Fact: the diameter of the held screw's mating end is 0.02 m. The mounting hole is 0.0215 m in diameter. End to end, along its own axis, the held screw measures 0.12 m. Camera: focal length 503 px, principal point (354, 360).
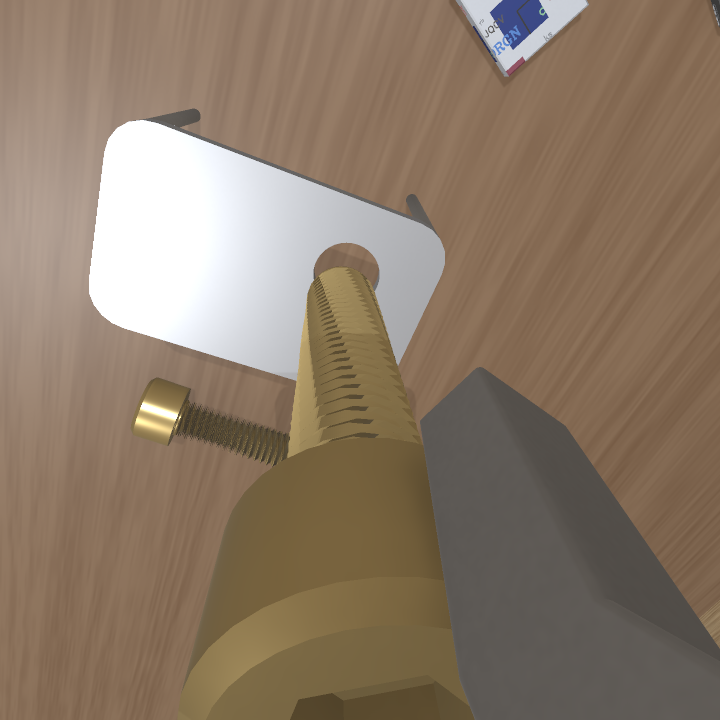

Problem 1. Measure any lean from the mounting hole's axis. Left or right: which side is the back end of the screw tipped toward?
Right
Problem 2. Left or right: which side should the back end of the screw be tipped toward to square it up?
Left
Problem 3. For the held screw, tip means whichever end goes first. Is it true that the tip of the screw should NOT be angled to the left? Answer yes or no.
yes
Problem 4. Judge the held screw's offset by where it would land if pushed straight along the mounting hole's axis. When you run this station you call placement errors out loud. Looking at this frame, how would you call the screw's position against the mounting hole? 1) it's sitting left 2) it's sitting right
1
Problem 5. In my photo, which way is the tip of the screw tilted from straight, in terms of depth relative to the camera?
Away from the camera
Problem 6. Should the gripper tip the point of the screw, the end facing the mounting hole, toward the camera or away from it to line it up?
Toward the camera
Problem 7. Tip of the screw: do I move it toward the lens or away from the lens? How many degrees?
Toward the lens, 6°
